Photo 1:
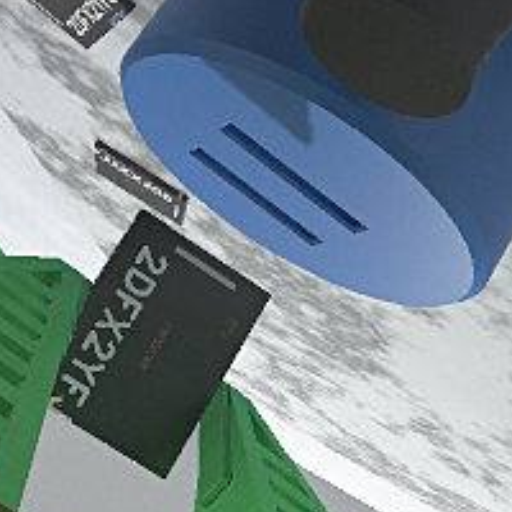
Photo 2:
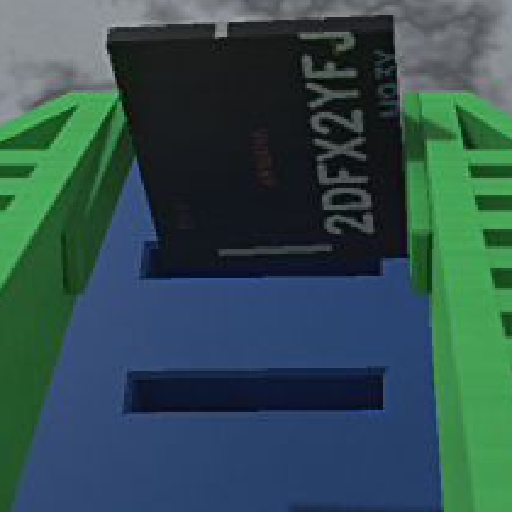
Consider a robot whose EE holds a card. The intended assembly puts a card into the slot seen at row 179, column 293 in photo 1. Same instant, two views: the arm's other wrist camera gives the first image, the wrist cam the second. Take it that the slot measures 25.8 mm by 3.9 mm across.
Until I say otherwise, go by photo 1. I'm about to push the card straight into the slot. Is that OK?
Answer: No. Swing the card's rear end 2.5° left, pivoting on its leading end. Move the card 4.9 mm right and 4.4 mm toward the camera. Then push it straight in.
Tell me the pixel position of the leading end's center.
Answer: [206, 252]
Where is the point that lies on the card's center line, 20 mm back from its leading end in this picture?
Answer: [138, 365]
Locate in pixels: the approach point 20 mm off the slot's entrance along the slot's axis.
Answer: [223, 286]
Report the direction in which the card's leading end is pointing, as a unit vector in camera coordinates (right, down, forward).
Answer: [0.50, -0.83, 0.25]
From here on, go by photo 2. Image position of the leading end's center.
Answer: [288, 255]
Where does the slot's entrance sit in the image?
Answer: [256, 391]
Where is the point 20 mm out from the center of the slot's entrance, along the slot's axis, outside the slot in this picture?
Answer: [241, 277]
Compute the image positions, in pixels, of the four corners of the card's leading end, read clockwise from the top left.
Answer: [167, 251], [410, 241], [410, 259], [165, 269]
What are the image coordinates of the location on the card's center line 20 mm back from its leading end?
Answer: [265, 122]
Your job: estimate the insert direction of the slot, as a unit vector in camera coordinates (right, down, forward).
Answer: [0.02, 0.72, 0.70]
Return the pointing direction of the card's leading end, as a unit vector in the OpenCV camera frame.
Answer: [0.07, 0.72, 0.69]
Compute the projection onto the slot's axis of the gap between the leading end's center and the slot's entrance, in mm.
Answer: 15.9
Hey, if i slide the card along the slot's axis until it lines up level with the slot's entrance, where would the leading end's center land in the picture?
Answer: [296, 345]
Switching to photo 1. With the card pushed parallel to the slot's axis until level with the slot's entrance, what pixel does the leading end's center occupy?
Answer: [260, 170]
